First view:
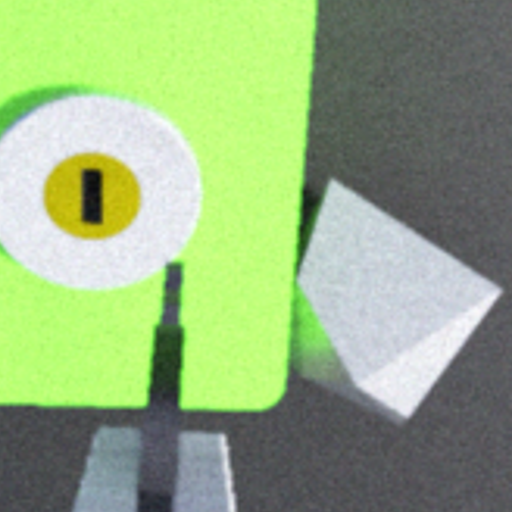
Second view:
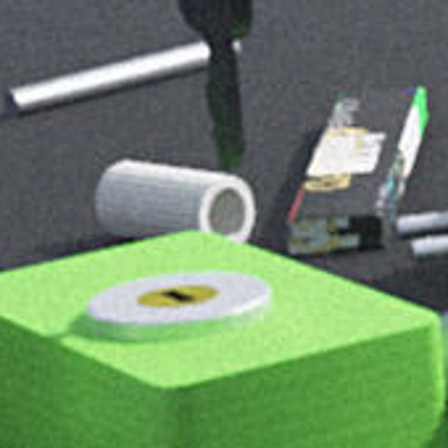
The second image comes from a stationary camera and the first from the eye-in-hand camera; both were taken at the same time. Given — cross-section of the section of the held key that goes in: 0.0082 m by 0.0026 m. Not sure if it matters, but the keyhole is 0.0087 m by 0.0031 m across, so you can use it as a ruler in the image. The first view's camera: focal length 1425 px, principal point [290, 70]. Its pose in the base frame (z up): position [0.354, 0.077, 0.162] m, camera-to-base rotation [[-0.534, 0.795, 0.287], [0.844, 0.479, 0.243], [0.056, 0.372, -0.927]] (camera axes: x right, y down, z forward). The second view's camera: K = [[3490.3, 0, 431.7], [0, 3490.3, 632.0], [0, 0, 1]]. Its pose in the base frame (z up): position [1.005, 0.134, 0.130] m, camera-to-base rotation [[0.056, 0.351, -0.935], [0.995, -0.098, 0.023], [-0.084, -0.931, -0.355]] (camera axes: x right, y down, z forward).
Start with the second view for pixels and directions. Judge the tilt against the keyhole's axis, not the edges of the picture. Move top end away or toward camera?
away
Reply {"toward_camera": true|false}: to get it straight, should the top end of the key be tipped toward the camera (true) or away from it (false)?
{"toward_camera": false}
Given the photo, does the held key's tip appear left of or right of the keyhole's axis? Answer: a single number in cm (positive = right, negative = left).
1.1
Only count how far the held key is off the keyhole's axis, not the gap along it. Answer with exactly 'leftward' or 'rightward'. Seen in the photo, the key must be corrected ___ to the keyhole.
leftward
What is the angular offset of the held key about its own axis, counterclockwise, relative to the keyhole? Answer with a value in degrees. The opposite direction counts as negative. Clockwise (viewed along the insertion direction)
-2
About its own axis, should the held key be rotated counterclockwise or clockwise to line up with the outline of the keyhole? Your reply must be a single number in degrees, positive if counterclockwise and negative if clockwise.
2
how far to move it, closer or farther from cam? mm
closer, 5 mm
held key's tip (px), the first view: [174, 268]
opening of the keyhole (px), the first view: [92, 196]
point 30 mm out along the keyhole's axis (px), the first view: [74, 308]
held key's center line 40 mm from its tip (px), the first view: [157, 482]
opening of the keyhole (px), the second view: [177, 296]
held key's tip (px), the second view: [229, 167]
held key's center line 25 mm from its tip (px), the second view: [215, 19]
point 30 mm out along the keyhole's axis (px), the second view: [157, 118]
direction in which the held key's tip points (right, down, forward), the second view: [0.07, 0.91, 0.42]
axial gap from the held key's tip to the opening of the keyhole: 2.0 cm
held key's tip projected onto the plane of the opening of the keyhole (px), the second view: [241, 281]
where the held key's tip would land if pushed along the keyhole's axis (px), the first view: [177, 200]
